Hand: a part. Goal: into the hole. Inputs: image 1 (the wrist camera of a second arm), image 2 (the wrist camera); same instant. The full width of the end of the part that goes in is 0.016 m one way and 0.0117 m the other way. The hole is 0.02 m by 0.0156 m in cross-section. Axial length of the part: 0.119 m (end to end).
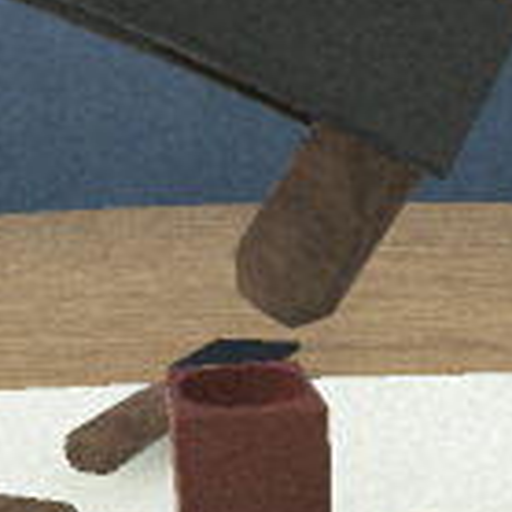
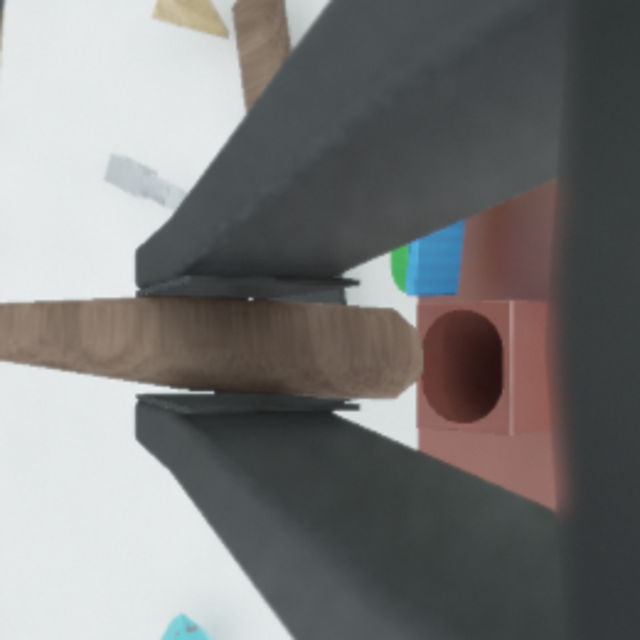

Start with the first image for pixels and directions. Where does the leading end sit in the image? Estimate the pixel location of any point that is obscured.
(265, 308)
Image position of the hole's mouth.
(241, 385)
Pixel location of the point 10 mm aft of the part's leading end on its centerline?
(309, 240)
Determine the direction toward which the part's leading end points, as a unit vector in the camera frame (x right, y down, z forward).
[-0.53, 0.80, 0.27]
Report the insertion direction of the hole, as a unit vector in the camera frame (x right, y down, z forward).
[0.04, 0.94, 0.34]
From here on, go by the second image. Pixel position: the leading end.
(413, 355)
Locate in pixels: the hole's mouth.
(461, 366)
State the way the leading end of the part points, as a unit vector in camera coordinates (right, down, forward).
[0.98, 0.06, 0.17]
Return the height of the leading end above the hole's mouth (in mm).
10
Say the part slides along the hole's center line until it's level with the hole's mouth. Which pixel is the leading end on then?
(444, 354)
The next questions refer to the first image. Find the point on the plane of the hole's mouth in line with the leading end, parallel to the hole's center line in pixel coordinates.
(268, 387)
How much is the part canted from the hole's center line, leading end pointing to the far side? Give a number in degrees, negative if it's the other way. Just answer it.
-0.6
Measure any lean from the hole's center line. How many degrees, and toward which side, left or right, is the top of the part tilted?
34.2 degrees, right
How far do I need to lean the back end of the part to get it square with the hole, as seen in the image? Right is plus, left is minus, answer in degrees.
-34.2°
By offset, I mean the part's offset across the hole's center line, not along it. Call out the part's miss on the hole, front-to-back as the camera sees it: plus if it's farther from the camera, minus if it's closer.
-2 mm
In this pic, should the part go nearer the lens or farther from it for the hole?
Farther
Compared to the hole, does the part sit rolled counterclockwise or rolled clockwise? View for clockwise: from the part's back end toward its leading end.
counterclockwise
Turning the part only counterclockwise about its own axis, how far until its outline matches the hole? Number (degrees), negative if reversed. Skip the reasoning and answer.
-26.1
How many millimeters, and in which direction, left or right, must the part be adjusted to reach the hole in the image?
3 mm, left
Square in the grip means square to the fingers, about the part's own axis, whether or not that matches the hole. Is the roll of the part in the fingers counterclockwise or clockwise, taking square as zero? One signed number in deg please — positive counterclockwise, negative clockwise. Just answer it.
27.0
